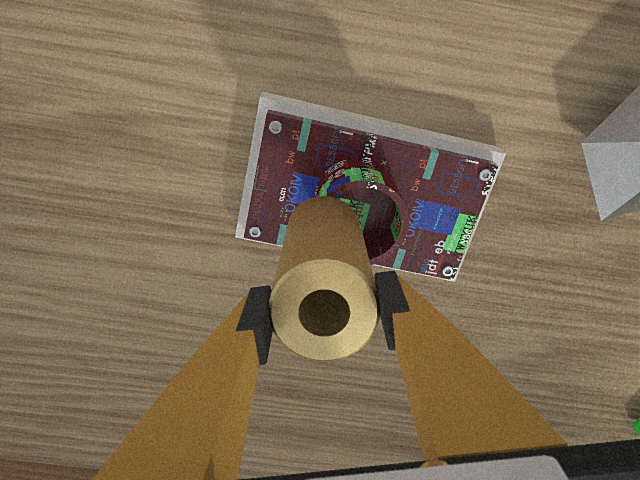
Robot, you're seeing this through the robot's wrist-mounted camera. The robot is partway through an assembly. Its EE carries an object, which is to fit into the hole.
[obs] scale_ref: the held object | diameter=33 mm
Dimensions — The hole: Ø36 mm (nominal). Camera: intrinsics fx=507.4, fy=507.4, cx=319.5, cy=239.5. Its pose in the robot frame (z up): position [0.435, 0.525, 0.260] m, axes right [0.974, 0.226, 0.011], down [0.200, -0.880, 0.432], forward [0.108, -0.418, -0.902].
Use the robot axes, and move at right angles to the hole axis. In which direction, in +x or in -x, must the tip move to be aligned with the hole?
+x

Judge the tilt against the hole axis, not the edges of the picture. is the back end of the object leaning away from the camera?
no

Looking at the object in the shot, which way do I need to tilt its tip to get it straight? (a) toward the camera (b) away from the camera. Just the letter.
a

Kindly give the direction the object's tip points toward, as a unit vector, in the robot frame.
[0.05, -0.13, -0.99]

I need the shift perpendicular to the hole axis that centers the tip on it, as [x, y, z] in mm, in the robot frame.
[16.3, 5.7, 0.0]

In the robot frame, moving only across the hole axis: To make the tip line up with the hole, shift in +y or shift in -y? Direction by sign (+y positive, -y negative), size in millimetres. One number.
+6

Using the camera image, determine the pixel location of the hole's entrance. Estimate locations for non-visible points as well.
(361, 224)

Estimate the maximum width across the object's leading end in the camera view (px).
74 px

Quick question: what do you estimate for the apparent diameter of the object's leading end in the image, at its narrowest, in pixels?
70 px

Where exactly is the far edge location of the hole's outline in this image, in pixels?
(365, 259)

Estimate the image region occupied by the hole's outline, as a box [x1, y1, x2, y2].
[322, 187, 401, 260]

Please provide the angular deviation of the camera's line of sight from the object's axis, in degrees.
17°

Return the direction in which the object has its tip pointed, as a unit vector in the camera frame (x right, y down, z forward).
[0.01, -0.30, 0.95]

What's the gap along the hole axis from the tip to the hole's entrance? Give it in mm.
3 mm

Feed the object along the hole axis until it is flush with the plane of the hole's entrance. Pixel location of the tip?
(323, 229)
